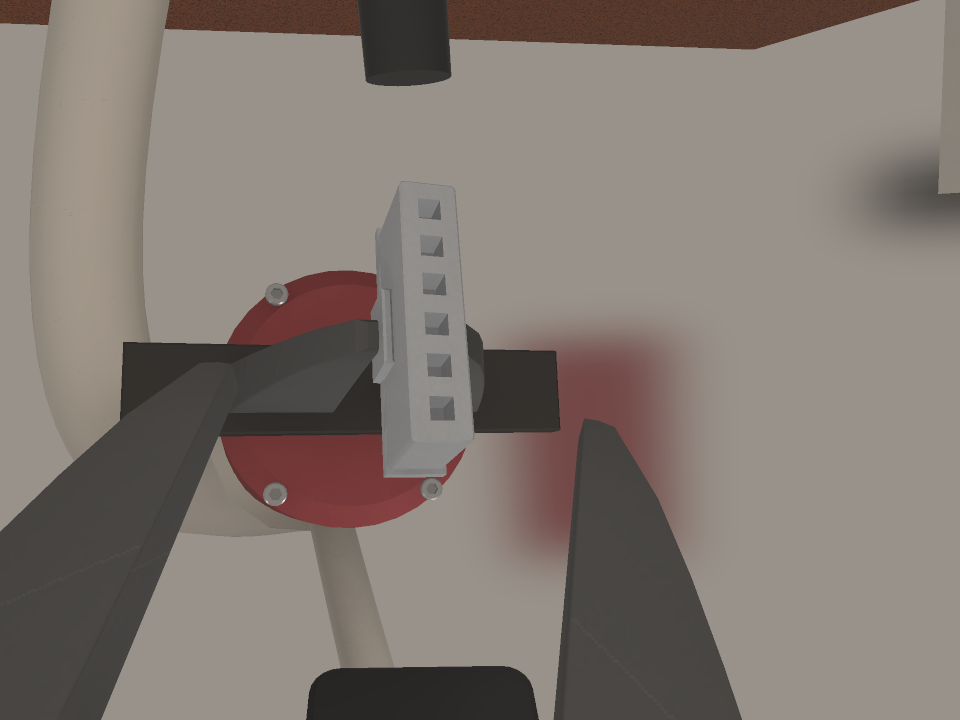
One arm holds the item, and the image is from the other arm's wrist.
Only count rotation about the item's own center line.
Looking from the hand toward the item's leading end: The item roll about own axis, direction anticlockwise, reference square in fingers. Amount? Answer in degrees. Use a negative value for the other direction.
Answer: 1
